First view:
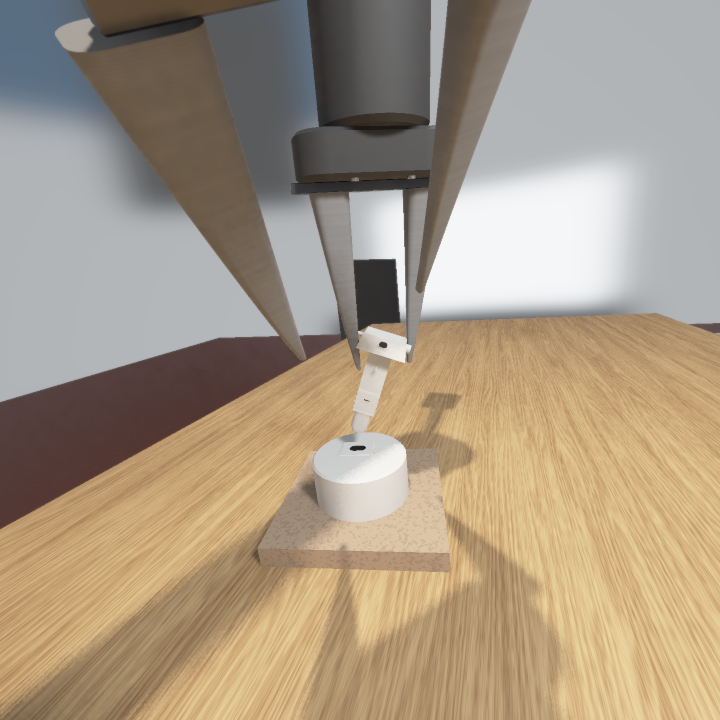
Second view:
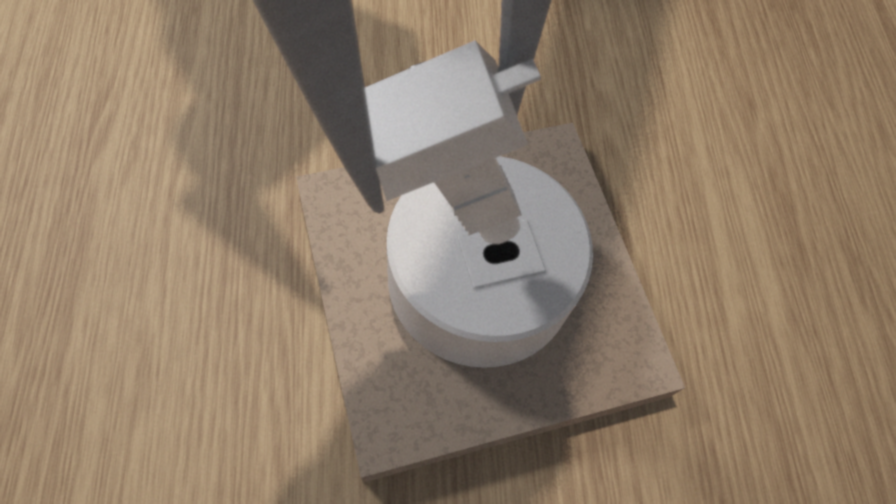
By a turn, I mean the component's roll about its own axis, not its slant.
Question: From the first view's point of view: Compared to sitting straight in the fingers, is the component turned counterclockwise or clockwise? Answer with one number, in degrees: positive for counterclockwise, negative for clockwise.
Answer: -22
